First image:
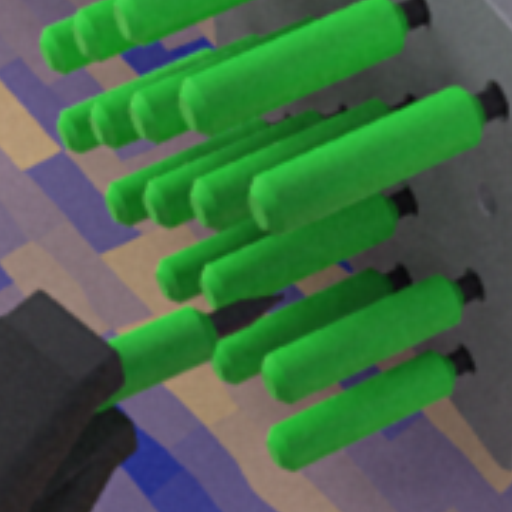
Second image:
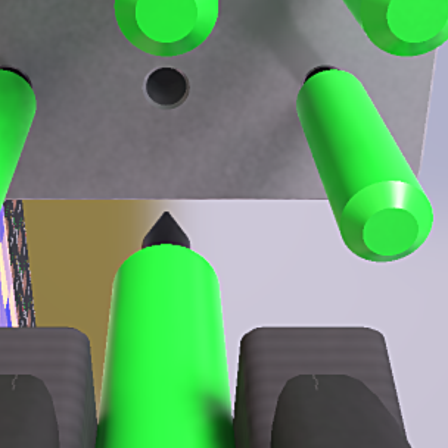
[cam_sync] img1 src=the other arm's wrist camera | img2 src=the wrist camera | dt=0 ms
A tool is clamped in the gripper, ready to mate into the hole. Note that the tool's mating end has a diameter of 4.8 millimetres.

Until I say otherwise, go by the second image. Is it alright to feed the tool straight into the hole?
Yes. It's lined up and straight, so guide it straight in.
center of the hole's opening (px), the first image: (485, 199)
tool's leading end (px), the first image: (284, 295)
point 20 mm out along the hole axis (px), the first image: (382, 248)
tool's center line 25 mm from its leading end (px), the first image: (146, 357)
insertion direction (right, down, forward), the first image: [0.88, -0.45, 0.18]
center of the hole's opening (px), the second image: (166, 87)
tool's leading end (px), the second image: (166, 214)
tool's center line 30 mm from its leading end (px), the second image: (165, 394)
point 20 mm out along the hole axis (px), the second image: (166, 143)
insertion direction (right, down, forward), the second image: [0.00, -0.43, 0.90]
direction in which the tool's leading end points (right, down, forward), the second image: [0.00, -0.41, 0.91]
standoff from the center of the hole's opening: 39 mm
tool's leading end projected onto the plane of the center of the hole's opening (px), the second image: (166, 87)
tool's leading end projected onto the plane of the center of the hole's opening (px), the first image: (485, 199)
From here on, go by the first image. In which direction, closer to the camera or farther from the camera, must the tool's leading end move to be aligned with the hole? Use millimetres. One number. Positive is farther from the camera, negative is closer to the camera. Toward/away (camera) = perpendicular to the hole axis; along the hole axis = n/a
0
